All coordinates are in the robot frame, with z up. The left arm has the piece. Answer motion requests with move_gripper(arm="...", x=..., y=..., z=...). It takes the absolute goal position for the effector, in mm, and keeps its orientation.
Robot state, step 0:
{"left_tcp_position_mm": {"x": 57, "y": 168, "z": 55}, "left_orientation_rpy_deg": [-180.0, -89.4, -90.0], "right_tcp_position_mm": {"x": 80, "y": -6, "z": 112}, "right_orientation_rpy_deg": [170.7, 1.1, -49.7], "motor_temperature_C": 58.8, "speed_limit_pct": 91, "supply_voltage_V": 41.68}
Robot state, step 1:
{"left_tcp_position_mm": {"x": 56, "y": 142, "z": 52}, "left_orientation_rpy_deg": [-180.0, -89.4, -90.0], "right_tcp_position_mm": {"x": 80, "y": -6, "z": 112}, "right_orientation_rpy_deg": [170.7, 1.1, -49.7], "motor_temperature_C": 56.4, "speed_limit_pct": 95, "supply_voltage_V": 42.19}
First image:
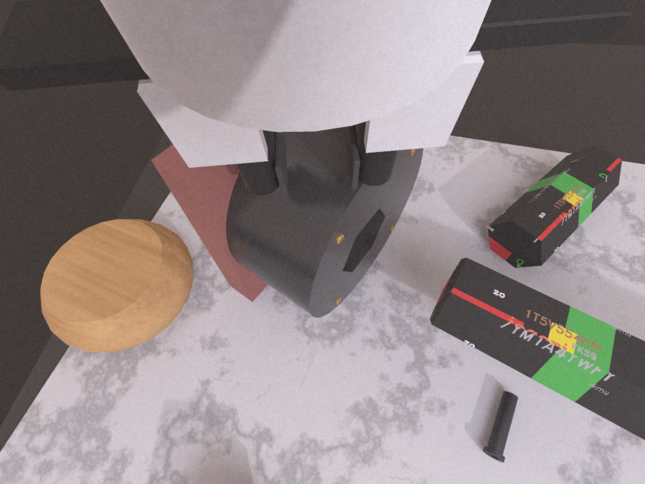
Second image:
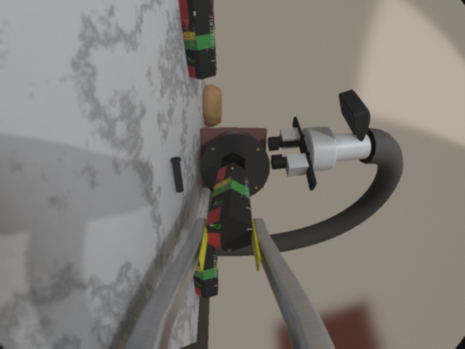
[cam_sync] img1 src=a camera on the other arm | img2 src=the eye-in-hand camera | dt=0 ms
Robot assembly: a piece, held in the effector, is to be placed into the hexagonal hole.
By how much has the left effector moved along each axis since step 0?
{"x": -1, "y": -26, "z": -3}
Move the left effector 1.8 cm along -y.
move_gripper(arm="left", x=56, y=124, z=52)
